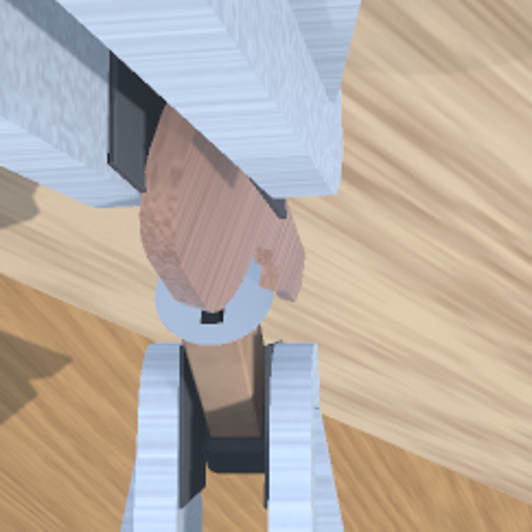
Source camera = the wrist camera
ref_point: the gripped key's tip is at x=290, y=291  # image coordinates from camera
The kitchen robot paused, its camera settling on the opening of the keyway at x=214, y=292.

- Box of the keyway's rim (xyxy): [200, 262, 228, 323]
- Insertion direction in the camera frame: [0.02, 0.56, 0.83]
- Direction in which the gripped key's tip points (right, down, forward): [0.08, 0.39, 0.92]
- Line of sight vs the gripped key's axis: 21 degrees
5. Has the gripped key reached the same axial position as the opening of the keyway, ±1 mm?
Yes
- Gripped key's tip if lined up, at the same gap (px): x=214, y=290
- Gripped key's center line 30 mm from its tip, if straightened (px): x=266, y=122
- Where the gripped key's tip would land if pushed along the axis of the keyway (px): x=291, y=293
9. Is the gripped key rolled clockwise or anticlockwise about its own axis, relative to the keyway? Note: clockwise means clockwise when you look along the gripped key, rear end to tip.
Clockwise
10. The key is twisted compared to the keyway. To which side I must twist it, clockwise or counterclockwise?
Counterclockwise
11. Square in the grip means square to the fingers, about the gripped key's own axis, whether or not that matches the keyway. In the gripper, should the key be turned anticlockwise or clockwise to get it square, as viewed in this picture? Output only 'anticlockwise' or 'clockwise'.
anticlockwise
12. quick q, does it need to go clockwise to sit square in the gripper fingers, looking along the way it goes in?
no
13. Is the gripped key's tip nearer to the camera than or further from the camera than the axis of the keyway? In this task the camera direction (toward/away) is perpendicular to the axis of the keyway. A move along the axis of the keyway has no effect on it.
Nearer
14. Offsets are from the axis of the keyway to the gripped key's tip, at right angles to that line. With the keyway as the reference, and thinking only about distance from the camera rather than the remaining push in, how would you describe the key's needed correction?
Further from the camera
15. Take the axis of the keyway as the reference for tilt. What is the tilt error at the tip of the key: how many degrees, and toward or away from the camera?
10° away from the camera
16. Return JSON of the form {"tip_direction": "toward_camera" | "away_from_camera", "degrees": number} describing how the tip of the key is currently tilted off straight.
{"tip_direction": "away_from_camera", "degrees": 10}
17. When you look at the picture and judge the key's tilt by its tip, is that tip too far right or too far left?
The tip is too far right.
